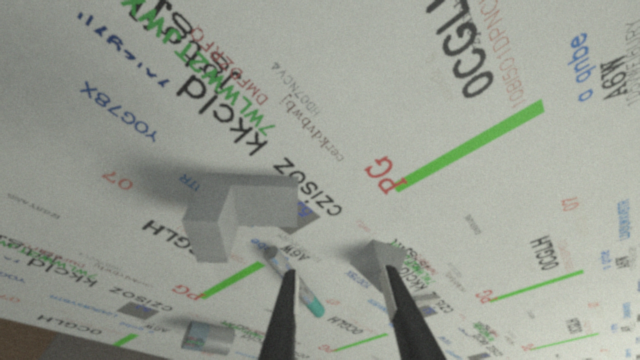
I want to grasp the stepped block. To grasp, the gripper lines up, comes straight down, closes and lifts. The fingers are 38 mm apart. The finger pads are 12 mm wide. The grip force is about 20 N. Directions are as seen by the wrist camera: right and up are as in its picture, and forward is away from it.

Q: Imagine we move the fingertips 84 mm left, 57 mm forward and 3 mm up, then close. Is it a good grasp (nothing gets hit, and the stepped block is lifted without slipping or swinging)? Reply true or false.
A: true

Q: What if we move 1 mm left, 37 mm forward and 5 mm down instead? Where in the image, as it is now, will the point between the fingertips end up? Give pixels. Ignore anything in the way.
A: (333, 257)

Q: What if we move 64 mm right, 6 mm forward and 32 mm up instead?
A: (470, 202)

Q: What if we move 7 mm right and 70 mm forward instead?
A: (341, 237)

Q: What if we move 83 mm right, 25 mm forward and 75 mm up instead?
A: (485, 121)

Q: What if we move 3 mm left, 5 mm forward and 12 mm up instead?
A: (333, 242)

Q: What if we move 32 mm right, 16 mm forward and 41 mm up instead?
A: (398, 183)

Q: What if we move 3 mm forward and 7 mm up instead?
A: (339, 256)

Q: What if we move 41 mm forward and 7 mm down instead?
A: (334, 259)
